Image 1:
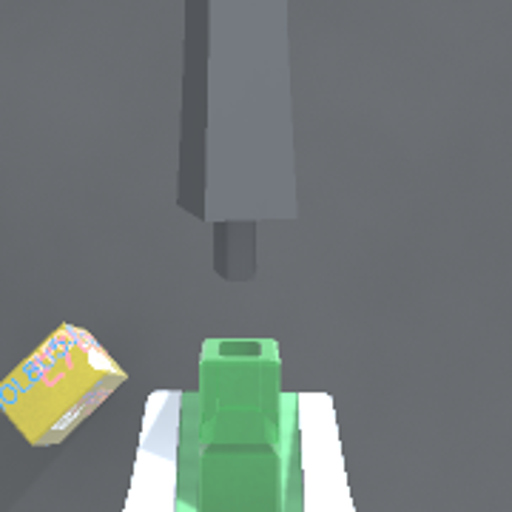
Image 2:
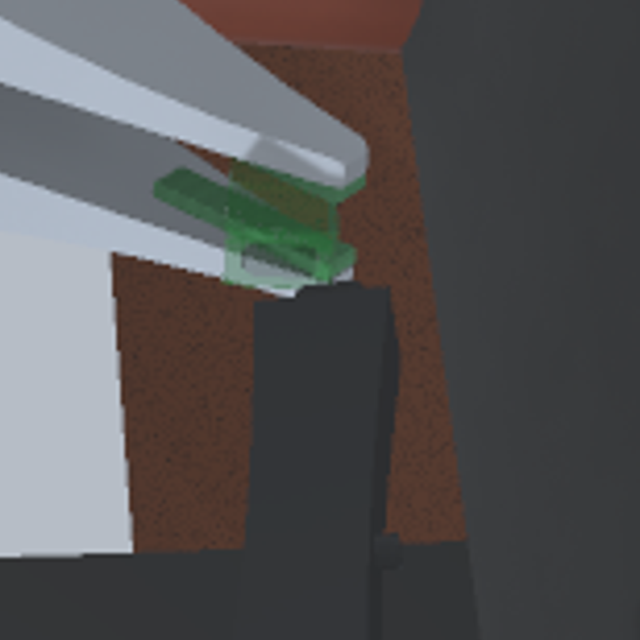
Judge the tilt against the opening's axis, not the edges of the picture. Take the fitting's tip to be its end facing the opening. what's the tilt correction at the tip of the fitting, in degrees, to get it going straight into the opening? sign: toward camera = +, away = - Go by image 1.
+3°
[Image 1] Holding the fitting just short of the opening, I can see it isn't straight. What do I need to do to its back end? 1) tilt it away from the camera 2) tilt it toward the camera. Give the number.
1
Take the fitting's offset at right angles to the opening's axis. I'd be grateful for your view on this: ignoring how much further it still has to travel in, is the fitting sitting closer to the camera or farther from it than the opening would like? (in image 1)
farther
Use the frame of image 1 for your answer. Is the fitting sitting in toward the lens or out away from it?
out
